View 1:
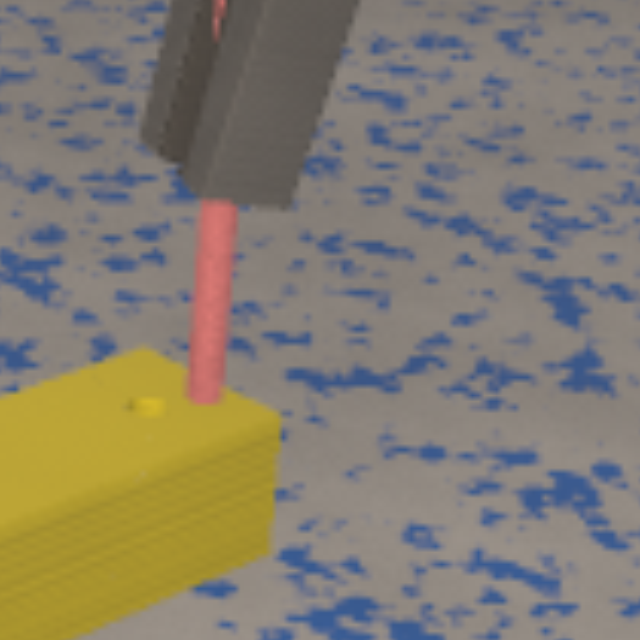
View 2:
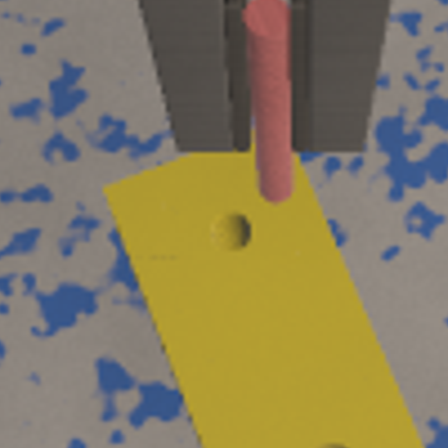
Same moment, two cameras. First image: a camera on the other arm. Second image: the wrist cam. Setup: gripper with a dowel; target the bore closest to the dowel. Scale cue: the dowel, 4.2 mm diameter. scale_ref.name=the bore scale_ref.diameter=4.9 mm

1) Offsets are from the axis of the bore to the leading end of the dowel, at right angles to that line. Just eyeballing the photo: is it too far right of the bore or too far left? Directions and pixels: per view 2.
It's too far right.

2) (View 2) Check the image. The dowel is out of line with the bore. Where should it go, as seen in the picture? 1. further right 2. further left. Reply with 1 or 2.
2

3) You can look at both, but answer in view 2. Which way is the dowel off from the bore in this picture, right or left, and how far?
Right, 5.7 mm

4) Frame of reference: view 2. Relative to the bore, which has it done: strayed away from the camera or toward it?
away
